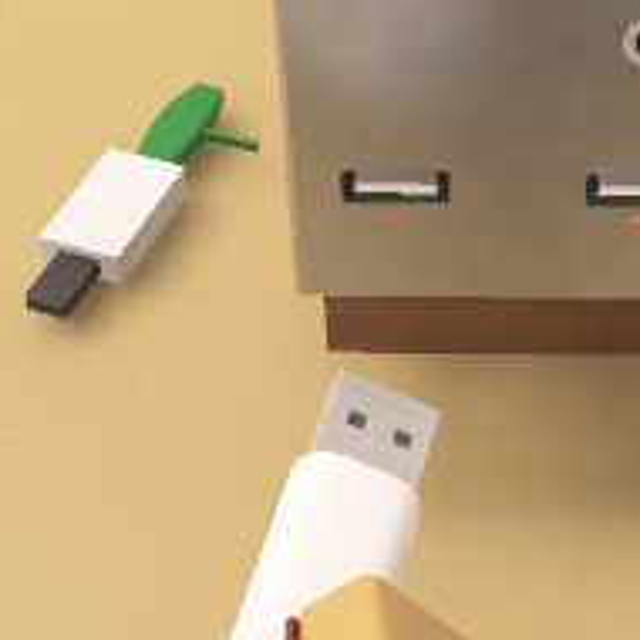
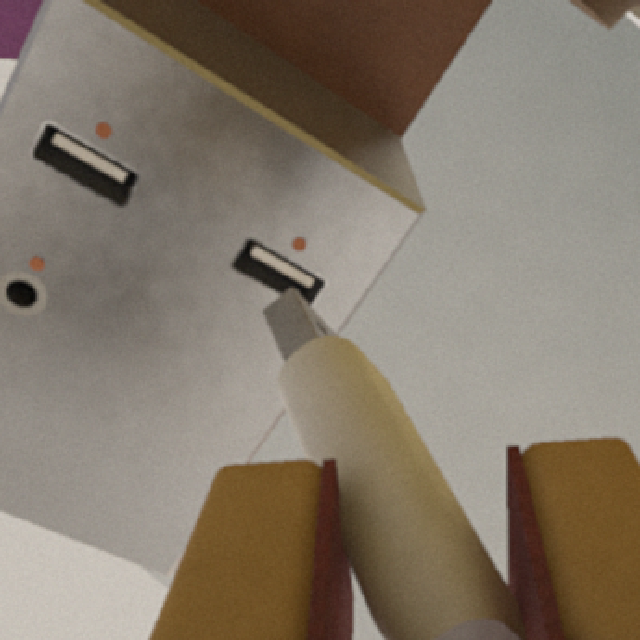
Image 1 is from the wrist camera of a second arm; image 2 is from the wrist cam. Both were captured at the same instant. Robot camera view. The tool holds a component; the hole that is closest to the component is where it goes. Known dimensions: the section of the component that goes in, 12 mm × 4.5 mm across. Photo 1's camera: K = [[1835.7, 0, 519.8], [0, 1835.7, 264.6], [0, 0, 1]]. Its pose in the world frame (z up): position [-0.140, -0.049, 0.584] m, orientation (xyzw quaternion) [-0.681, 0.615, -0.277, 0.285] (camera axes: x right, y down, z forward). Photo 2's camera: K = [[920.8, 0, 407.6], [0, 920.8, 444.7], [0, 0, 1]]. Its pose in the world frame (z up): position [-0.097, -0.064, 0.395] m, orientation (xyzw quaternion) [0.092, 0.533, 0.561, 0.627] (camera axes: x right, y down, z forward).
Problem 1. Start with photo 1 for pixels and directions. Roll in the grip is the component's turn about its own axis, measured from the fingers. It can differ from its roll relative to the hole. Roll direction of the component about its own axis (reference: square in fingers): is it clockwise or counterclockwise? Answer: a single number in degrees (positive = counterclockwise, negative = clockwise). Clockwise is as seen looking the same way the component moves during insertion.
29

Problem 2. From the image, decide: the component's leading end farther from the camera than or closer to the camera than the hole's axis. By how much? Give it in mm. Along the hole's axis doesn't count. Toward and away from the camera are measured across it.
farther, 6.3 mm

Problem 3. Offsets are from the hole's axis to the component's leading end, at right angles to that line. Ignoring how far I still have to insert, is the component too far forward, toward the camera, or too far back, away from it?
It's too far back.

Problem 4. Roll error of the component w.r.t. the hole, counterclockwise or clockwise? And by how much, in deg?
clockwise, 21 degrees

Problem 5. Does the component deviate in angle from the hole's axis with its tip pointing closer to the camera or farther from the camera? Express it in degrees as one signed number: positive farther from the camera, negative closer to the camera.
-5

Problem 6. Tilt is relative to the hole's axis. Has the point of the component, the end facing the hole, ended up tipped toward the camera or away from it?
Toward the camera

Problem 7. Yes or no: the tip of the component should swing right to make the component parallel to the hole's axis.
no

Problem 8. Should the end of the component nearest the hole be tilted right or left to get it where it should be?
left
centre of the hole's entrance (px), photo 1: (395, 187)
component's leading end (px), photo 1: (386, 399)
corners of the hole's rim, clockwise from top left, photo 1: (339, 169), (449, 170), (449, 204), (341, 203)
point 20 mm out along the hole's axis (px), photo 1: (388, 306)
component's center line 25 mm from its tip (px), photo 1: (323, 591)
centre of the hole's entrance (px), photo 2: (279, 274)
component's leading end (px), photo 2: (307, 331)
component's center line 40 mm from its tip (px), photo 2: (426, 570)
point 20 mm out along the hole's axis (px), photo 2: (279, 340)
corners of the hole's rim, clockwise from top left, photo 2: (249, 237), (327, 281), (308, 309), (231, 266)
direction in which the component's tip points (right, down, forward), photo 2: [-0.33, -0.59, 0.74]
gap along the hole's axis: 28.0 mm
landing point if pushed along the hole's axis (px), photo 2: (303, 238)
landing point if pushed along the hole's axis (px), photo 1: (395, 227)

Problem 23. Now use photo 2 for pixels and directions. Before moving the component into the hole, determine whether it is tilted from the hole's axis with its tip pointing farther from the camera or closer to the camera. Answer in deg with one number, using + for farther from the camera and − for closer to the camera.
-3

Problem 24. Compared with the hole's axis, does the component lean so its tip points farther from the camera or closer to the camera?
closer

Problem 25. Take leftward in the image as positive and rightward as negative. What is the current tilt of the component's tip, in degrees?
13°

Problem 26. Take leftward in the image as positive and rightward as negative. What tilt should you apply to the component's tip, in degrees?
-13°

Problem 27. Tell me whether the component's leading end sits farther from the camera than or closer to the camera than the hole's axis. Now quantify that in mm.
closer, 5.3 mm

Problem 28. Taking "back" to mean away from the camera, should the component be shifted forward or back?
back
